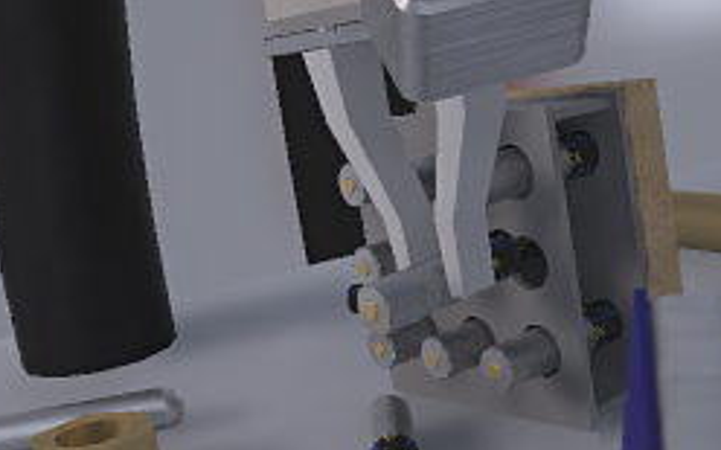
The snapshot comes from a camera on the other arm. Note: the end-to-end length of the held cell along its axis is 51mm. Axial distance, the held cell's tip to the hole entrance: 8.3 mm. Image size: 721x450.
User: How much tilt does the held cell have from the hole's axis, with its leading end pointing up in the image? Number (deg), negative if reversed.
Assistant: 4
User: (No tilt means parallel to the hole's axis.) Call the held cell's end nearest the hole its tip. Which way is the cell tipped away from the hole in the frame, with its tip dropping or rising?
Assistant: rising
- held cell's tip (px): [504, 252]
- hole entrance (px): [526, 263]
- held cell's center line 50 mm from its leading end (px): [373, 310]
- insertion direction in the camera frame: [0.69, -0.18, 0.70]
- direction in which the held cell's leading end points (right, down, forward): [0.67, -0.23, 0.70]
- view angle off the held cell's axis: 49°
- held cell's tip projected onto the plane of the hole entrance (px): [524, 245]
